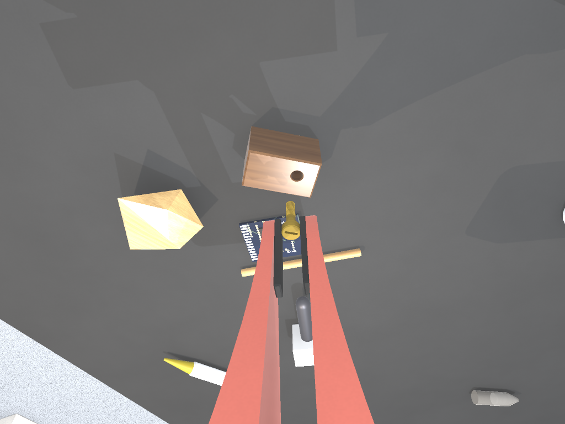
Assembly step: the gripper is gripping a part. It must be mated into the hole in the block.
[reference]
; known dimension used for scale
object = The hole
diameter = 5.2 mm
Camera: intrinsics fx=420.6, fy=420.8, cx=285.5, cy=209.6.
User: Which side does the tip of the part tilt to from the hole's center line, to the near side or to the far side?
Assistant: Far side
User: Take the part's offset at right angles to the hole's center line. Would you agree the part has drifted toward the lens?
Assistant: No
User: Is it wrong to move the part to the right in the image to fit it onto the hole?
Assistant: No
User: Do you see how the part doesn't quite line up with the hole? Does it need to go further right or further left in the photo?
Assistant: It needs to go further right.
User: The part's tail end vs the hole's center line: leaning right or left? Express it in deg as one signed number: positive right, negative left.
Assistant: 0
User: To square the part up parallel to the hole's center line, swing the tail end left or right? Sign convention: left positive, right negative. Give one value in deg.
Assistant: 0
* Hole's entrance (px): [296, 176]
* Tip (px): [290, 204]
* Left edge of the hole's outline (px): [291, 176]
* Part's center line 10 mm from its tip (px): [290, 218]
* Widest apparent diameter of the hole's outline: 12 px
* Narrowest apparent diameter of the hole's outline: 10 px
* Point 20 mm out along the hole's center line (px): [298, 204]
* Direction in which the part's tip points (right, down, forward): [-0.01, -0.59, 0.81]
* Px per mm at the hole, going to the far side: 1.9
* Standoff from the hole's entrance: 11.4 mm
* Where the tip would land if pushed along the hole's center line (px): [289, 188]
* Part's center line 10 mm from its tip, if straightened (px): [290, 219]
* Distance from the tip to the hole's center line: 7.5 mm
